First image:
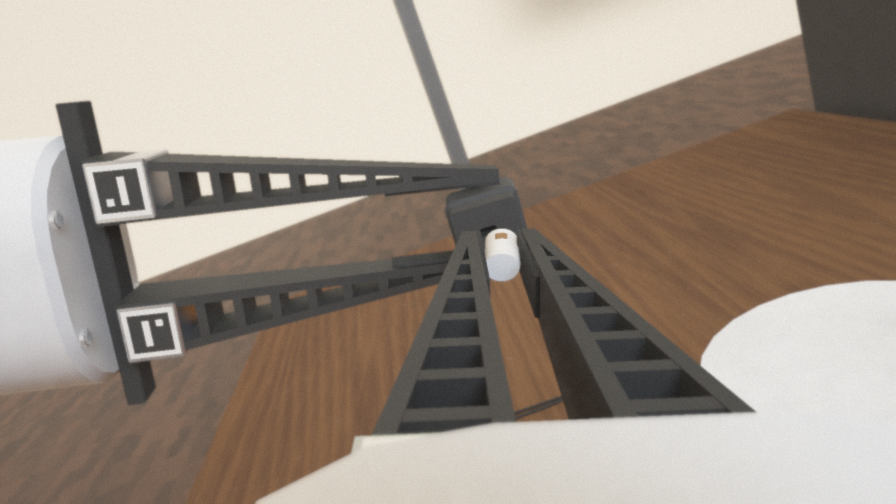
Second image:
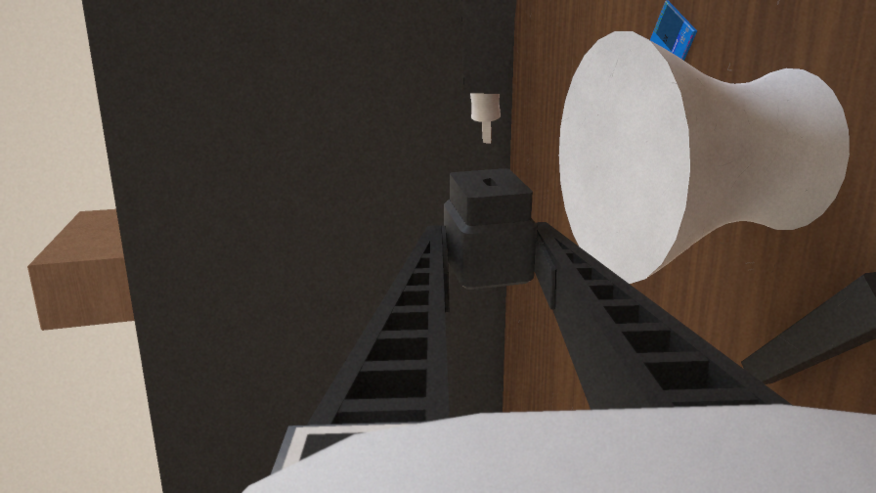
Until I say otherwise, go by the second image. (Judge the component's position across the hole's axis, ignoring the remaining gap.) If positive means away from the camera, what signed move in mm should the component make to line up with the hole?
-3.1 mm
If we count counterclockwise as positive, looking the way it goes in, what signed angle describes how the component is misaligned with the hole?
-14°
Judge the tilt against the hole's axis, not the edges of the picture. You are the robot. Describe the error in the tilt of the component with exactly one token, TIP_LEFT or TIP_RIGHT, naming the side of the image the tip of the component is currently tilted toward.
TIP_RIGHT
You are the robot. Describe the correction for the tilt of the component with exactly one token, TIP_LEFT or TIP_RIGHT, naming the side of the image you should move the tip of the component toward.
TIP_LEFT
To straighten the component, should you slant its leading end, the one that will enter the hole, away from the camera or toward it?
toward
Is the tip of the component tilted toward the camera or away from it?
away
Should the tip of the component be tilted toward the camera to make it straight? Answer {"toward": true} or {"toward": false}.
{"toward": true}
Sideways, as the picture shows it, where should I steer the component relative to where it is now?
Further right
